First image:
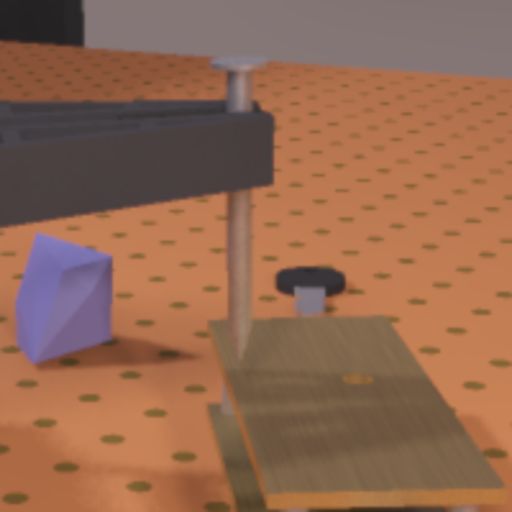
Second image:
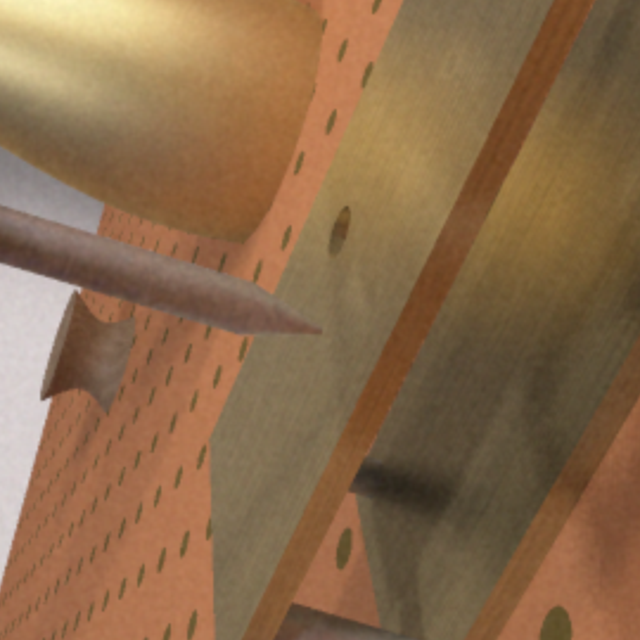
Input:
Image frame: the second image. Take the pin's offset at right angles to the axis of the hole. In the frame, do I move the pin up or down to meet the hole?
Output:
up

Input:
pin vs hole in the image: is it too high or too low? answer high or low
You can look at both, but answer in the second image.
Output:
low

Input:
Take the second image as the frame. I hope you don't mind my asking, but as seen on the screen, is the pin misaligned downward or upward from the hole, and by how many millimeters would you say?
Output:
Downward, 9.9 mm

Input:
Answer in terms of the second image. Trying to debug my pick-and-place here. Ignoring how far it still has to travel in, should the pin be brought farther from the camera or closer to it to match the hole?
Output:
Farther
